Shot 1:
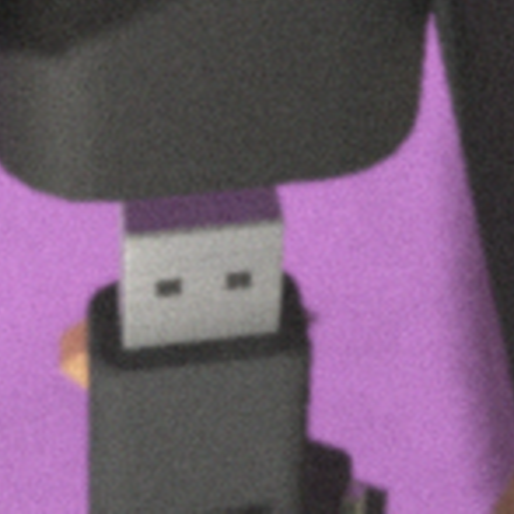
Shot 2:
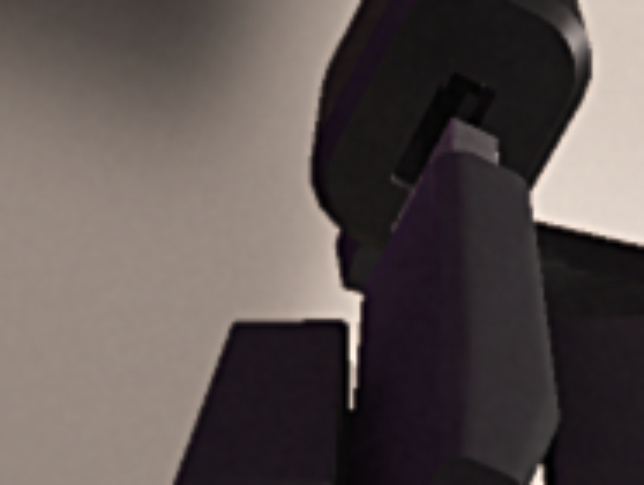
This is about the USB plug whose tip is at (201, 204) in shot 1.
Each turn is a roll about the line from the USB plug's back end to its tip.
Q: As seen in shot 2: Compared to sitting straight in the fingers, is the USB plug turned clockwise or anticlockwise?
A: Clockwise
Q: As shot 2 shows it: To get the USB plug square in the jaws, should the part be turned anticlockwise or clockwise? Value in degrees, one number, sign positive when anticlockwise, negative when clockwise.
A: 27.4
